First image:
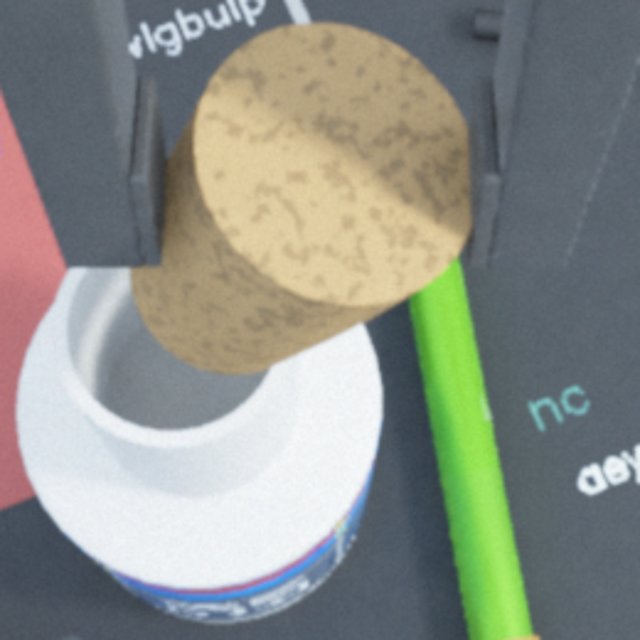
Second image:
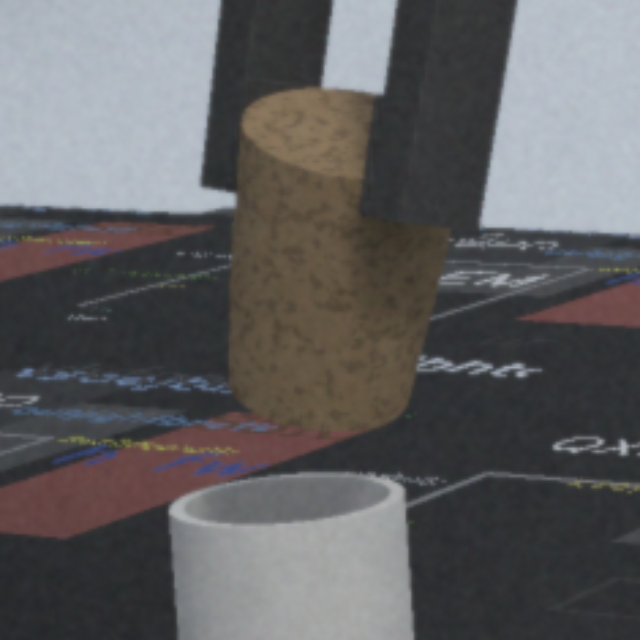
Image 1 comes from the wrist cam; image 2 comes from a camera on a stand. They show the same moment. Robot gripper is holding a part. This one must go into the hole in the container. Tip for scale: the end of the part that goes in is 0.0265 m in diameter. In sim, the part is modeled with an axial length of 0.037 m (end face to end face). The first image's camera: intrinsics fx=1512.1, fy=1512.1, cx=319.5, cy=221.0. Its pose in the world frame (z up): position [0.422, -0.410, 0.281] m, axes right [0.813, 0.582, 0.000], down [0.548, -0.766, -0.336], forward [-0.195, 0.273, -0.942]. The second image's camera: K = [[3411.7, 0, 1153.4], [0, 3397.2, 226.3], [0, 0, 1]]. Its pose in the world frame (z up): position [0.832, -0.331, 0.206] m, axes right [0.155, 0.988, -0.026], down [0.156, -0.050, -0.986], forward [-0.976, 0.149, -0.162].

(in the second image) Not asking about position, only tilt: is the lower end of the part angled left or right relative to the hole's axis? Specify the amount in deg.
Left, 10 degrees
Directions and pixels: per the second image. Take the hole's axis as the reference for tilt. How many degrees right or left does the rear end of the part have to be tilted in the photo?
10° left.
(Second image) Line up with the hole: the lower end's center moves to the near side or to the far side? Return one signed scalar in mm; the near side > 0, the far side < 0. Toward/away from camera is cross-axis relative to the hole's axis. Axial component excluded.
-5.9
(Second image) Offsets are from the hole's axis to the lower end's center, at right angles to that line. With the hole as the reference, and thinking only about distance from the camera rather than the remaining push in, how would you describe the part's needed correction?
Further from the camera
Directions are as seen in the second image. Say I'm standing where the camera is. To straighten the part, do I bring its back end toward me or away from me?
Away
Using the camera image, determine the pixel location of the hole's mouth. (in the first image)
[173, 325]
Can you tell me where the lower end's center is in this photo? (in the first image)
[228, 276]
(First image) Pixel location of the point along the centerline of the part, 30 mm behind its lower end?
[316, 185]
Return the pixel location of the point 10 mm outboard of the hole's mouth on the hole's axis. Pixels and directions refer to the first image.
[166, 302]
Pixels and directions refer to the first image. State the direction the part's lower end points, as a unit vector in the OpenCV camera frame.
[-0.34, 0.33, 0.88]
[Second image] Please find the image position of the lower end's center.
[319, 388]
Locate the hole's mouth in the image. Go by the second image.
[287, 499]
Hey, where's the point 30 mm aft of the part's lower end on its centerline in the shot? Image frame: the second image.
[348, 182]
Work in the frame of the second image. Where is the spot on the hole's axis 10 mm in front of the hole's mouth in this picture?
[282, 426]
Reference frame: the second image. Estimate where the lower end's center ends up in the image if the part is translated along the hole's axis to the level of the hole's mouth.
[327, 506]
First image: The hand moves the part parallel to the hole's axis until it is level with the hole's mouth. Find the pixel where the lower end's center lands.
[235, 314]
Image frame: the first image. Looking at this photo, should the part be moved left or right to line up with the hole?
It should be moved left.
